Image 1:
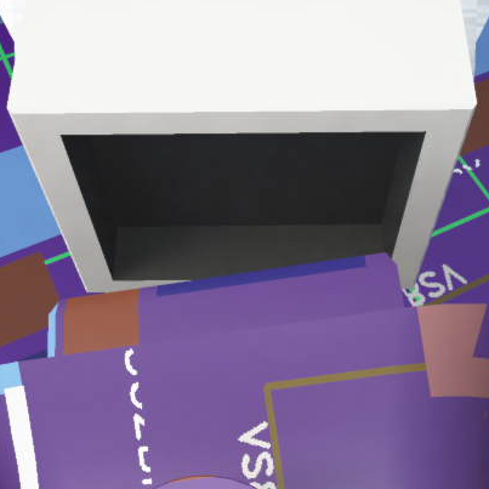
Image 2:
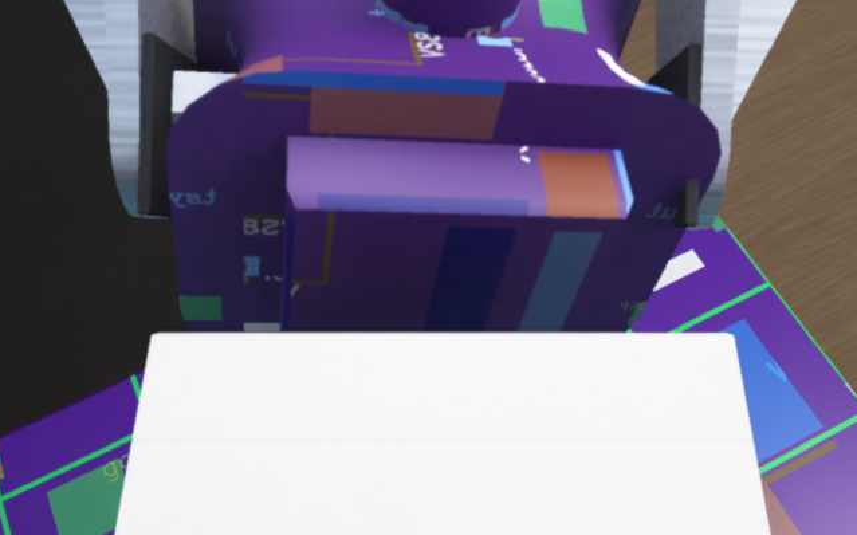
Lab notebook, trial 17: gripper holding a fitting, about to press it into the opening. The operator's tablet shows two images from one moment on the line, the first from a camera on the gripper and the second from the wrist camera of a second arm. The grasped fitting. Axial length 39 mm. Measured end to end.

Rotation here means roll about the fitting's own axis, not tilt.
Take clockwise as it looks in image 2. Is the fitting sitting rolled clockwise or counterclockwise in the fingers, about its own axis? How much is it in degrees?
Clockwise, 8°
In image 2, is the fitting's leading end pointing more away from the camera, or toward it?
Toward
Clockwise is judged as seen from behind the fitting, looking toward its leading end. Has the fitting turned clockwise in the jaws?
No
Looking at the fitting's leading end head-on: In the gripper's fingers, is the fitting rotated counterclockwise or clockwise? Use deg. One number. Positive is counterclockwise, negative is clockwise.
-8
